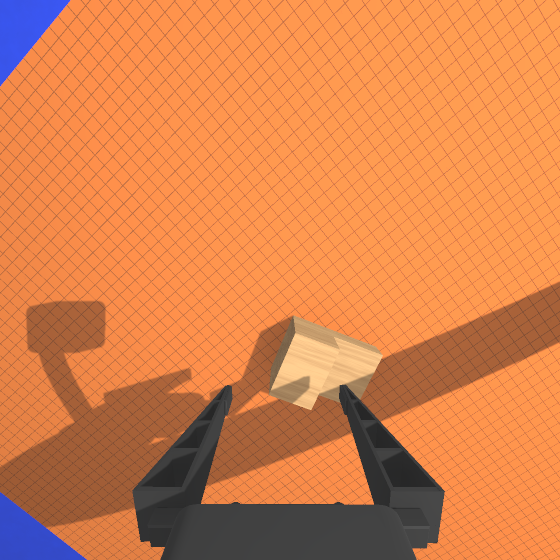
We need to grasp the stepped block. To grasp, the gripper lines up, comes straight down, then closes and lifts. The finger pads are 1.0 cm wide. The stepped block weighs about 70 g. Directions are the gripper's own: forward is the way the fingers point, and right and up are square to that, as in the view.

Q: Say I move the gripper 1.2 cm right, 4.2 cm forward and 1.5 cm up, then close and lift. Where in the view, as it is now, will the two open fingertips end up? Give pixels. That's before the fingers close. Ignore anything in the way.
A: [256, 342] and [342, 341]

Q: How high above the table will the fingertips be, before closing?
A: 2.4 cm

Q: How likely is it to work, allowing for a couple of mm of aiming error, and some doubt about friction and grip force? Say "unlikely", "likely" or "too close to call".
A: likely

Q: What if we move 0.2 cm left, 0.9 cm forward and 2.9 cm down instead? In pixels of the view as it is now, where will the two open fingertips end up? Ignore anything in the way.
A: [233, 421] and [331, 420]

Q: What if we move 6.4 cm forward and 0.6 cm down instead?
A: [247, 352] and [322, 352]
